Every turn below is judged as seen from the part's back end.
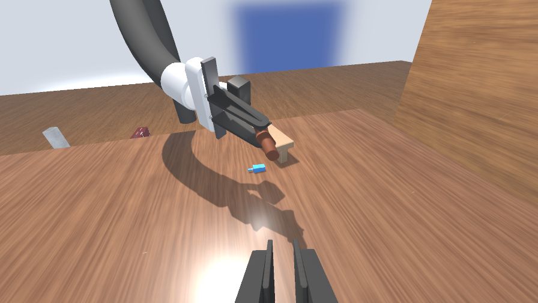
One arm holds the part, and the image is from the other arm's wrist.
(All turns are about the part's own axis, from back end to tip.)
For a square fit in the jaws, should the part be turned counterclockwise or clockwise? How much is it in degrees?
28.6 degrees counterclockwise
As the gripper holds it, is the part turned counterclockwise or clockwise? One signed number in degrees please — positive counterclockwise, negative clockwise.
-28.6
